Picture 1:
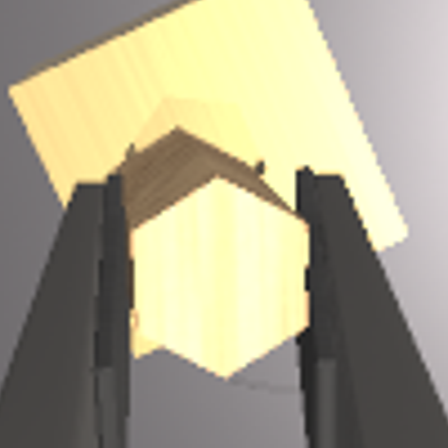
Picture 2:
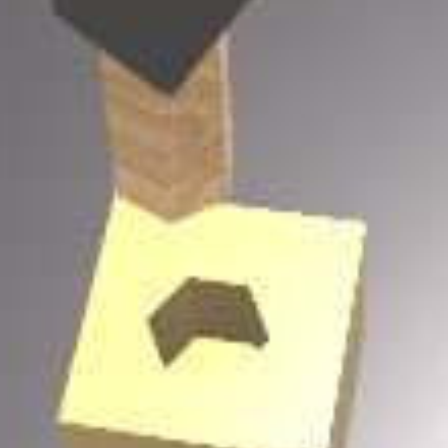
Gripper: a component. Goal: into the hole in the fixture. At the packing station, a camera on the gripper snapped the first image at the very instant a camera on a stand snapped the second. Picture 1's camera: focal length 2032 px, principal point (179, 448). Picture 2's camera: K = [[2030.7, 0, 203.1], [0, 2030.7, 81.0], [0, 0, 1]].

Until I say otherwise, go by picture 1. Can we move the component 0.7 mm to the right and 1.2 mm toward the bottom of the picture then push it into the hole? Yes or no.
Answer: No. Swing the component's back end 5 degrees to the left and 2 degrees toward the bottom of the picture, pivoting on its tip. Twist it 23 degrees anticlockwise, as seen from its back end. Then make that move, and slide it straight in.

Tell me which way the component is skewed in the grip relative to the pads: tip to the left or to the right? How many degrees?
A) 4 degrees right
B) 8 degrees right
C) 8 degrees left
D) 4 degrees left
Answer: D
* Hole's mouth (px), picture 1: (195, 162)
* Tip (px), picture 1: (180, 203)
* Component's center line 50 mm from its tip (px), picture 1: (221, 277)
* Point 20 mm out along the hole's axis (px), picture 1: (191, 186)
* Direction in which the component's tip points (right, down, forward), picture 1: [-0.06, -0.23, 0.97]
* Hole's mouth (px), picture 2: (208, 329)
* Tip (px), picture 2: (175, 172)
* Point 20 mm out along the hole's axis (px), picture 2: (198, 256)
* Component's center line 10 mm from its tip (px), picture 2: (170, 119)
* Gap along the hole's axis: 40.1 mm
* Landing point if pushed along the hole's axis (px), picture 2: (197, 328)
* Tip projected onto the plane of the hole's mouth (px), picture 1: (189, 152)
